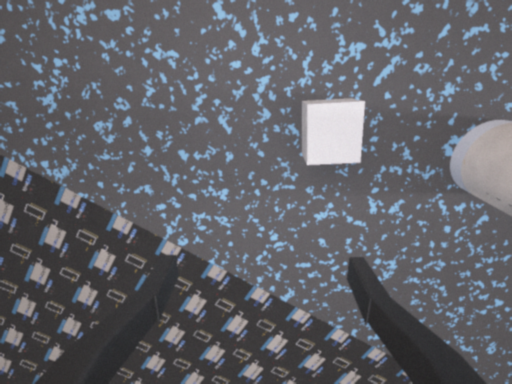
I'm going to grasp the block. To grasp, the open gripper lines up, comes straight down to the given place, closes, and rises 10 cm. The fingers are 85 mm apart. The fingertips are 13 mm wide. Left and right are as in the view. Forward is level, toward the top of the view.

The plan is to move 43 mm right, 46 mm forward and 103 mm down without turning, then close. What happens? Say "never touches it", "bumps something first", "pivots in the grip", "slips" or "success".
success

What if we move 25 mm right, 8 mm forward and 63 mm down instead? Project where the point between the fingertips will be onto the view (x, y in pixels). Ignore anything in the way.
(299, 202)

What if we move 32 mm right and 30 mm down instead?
(315, 237)

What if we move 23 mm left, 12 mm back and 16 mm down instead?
(220, 266)

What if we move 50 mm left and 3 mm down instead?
(164, 262)
